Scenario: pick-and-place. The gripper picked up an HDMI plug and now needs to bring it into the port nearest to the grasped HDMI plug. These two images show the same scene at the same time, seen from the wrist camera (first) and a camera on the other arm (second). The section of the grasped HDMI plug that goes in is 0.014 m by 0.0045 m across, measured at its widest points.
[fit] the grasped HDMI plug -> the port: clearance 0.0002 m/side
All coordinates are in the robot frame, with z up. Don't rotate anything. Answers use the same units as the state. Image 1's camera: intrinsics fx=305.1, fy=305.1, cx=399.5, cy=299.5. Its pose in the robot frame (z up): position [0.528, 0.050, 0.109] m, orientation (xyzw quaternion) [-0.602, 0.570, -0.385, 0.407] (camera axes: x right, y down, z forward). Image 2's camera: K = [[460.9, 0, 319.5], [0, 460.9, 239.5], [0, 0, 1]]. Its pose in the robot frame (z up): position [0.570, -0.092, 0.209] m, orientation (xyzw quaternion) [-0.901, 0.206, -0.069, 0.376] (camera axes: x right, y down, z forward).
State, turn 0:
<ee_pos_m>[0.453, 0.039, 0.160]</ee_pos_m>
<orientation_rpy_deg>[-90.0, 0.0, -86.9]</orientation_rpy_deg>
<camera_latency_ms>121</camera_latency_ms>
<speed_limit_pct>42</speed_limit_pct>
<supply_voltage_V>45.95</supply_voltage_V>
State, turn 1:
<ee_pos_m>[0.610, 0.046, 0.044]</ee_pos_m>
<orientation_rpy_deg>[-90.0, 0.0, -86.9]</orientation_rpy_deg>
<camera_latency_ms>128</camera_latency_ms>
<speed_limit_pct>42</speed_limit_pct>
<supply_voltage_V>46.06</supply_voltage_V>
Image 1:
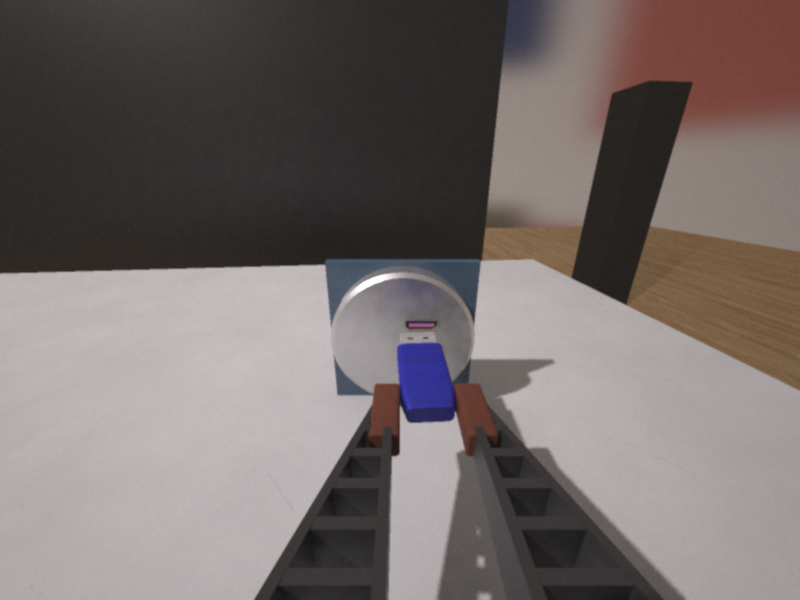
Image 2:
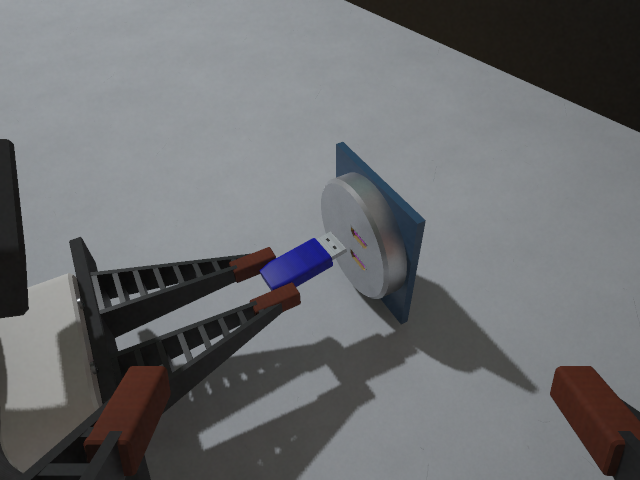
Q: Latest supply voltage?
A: 46.06 V
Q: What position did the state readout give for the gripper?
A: [0.610, 0.046, 0.044]
